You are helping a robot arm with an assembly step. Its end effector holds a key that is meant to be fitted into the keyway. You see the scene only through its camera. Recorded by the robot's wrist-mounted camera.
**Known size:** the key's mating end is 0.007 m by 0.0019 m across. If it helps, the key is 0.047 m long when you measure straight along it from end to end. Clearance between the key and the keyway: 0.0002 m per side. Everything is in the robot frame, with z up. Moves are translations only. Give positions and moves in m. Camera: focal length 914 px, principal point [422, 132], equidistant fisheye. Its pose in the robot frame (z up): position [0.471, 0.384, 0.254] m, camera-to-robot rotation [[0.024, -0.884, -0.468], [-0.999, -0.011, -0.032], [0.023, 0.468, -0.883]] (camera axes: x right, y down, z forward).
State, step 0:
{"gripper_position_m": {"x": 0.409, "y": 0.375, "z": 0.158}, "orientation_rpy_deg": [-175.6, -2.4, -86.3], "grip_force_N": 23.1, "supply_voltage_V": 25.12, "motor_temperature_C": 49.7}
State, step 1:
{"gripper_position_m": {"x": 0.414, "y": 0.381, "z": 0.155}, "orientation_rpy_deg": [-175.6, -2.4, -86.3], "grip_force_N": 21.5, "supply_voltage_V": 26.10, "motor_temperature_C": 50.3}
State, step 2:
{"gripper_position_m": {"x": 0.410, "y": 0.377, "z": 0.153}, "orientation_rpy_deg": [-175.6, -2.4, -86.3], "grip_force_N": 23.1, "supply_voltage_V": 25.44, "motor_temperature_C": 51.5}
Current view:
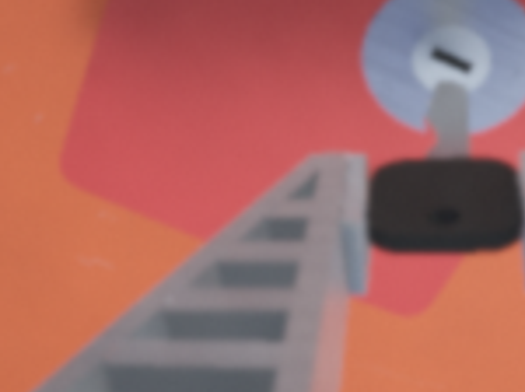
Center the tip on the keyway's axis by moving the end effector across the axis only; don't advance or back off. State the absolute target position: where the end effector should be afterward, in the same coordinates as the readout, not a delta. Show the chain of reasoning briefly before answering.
Now at {"x": 0.410, "y": 0.377, "z": 0.153}
Move by {"x": 0.001, "y": -0.001, "z": 0.000}
x: 0.410 + 0.001 = 0.411
y: 0.377 - 0.001 = 0.376
z: 0.153 + 0.000 = 0.153
So: {"x": 0.411, "y": 0.376, "z": 0.153}
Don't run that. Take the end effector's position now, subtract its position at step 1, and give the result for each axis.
{"x": -0.004, "y": -0.004, "z": -0.002}
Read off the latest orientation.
[-175.6, -2.4, -86.3]
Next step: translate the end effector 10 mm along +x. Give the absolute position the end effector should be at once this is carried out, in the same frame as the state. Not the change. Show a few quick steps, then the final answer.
Now at {"x": 0.410, "y": 0.377, "z": 0.153}
Move by {"x": 0.010, "y": 0.000, "z": 0.000}
x: 0.410 + 0.010 = 0.420
y: 0.377 + 0.000 = 0.377
z: 0.153 + 0.000 = 0.153
So: {"x": 0.420, "y": 0.377, "z": 0.153}
